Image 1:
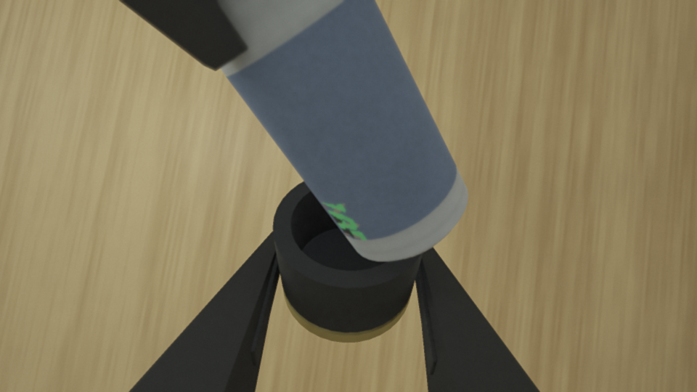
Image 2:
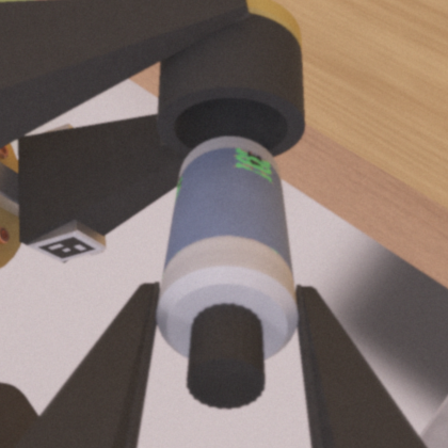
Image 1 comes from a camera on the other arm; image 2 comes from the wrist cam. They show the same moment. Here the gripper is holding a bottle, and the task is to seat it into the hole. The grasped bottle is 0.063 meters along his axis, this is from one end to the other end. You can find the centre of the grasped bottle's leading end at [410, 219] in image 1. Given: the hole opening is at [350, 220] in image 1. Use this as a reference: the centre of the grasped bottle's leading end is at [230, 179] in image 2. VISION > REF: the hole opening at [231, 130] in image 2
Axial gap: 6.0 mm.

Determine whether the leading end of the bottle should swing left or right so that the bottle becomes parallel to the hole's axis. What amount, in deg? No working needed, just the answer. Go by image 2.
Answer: 0 degrees

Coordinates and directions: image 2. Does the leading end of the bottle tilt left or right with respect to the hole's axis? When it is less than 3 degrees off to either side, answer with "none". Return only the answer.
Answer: none

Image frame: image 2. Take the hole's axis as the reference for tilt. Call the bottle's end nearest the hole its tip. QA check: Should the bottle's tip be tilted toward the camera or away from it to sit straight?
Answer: The tip should be tilted 34° toward the camera.

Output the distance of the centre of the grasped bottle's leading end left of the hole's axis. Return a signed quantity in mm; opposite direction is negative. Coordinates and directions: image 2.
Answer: 0.2

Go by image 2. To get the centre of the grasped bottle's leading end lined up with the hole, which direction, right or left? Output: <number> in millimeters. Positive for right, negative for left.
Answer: 0.2

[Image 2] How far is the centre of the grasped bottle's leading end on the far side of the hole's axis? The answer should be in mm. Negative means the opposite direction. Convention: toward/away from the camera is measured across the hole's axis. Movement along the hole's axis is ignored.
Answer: 12.9

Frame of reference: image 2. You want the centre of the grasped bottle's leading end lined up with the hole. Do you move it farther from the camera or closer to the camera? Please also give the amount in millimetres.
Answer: closer, 12.9 mm
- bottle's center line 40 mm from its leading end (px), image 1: [297, 34]
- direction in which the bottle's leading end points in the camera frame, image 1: [0.51, 0.73, 0.46]
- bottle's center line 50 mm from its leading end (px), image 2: [227, 324]
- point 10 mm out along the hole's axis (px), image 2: [230, 170]
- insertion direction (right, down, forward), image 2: [0.00, -0.95, 0.32]
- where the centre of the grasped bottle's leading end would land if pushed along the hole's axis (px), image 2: [230, 157]
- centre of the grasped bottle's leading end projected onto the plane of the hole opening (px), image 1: [406, 238]
